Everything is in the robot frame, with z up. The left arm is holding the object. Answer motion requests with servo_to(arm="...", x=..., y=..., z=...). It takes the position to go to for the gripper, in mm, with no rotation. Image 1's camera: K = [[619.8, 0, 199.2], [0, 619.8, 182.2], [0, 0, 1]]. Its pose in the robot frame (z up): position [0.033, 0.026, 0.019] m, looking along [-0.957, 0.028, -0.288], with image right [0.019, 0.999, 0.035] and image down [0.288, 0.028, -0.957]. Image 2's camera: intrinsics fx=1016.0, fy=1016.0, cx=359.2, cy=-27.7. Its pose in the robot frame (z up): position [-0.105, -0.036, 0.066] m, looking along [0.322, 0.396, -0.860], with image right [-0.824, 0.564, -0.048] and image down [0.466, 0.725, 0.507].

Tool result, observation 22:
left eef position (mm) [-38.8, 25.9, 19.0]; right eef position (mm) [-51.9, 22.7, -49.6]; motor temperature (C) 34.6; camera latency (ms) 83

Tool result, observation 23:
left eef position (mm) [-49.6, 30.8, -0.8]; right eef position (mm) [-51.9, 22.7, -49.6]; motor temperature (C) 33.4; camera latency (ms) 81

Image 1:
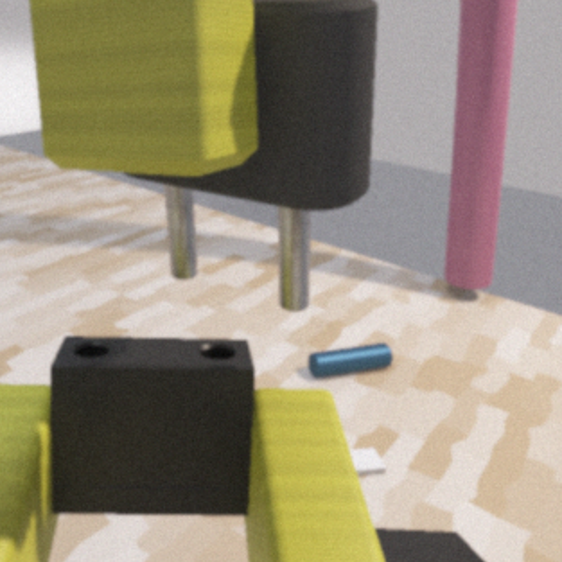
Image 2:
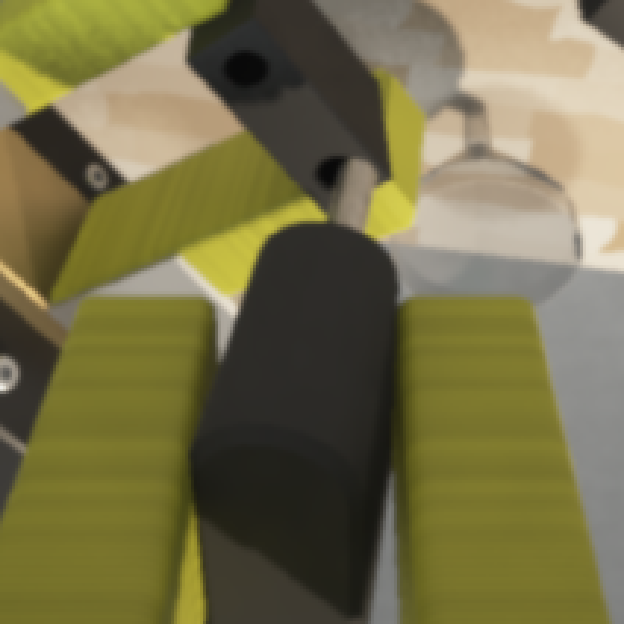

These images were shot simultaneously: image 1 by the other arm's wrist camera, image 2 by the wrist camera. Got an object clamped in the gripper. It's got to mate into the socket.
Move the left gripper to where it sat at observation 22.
servo_to(arm="left", x=-38.8, y=25.9, z=19.0)

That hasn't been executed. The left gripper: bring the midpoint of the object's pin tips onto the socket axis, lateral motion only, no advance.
servo_to(arm="left", x=-48.7, y=18.7, z=-0.7)
